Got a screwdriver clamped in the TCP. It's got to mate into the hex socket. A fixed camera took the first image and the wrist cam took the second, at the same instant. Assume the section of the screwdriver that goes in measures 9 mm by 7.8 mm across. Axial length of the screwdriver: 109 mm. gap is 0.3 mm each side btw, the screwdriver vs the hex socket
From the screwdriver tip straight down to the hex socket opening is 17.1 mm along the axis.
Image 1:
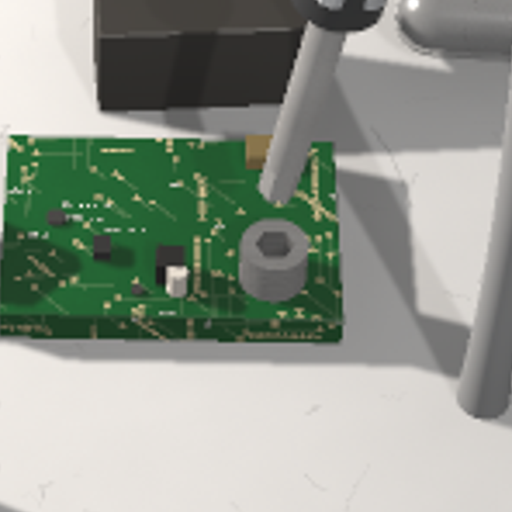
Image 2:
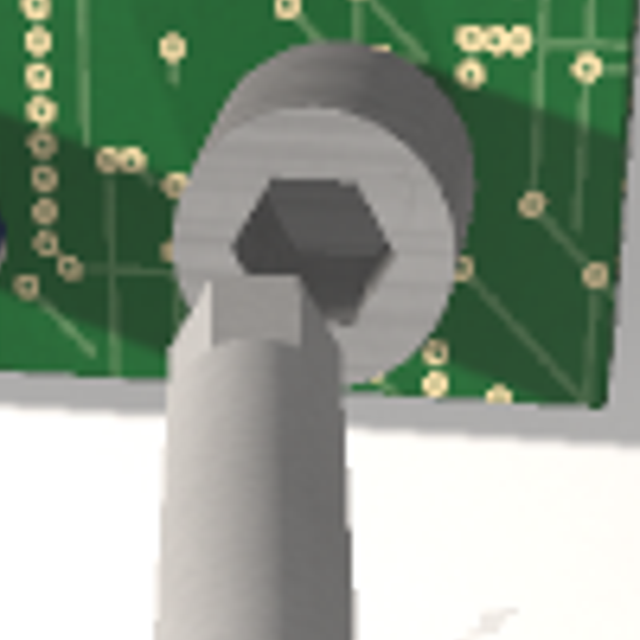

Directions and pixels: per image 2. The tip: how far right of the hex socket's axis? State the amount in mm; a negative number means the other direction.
-1.2
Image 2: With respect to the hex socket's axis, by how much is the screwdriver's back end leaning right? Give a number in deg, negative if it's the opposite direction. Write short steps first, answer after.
Tip at (255, 344)
30 mm back along its center line: (255, 608)
If it were straight, that would be at (155, 602)
The difference has a component of 95.0 px right
At about 22.08 px/mm, that's 95.0 / 22.08 = 4.3 mm
Its back end leans asin(4.3 / 30) = 8° that way, so its tip points left
=> 8
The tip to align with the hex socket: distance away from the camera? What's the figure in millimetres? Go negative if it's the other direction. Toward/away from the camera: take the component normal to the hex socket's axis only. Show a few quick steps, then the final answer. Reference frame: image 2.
Image 2: tip at (255, 344), hex socket at (313, 252)
Image 1: tip at (276, 191), hex socket at (275, 244)
Let g be the gap along the axis, d the offset away from image 2's camera, and s the offset to the right in image 2
s ≈ -1.2 mm
In image 2 it looks 5.4 mm out along the axis: 0.37 g + 0.93 d + 0.01 s = 5.4
In image 1 it looks 12.4 mm out along the axis: 0.67 g - 0.72 d - 0.19 s = 12.4
Solving: g = 17.1 mm, d = -1.0 mm
=> 1.0
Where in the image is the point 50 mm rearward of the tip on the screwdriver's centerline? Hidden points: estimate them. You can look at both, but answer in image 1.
(323, 40)
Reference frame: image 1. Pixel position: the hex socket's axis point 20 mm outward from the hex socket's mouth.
(280, 187)
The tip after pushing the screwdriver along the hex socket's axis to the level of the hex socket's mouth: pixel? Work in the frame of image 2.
(300, 228)
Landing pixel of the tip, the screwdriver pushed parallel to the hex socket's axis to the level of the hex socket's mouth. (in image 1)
(271, 240)
